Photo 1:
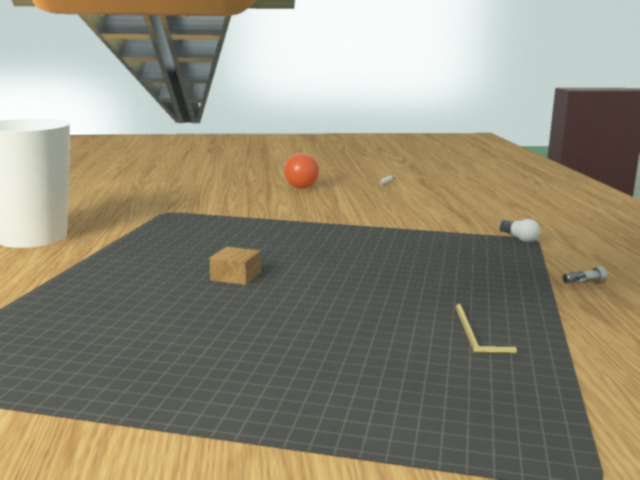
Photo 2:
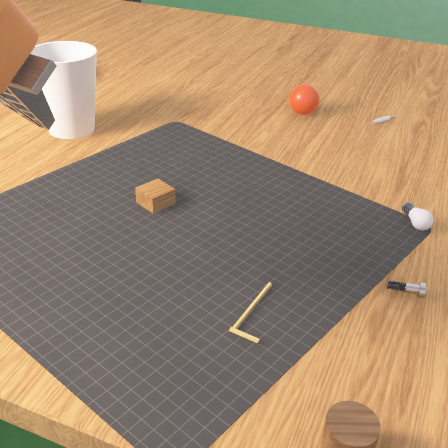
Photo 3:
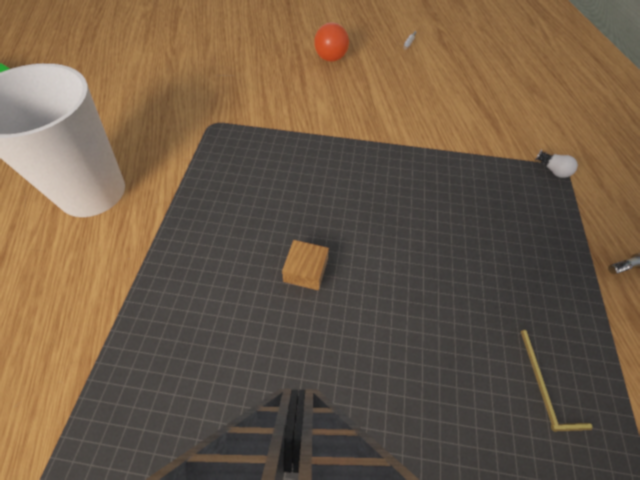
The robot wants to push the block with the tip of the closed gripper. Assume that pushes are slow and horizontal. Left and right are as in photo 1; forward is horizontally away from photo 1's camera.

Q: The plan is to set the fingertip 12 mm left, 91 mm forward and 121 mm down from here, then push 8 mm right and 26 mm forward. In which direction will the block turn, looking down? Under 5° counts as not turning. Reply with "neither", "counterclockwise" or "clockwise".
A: clockwise
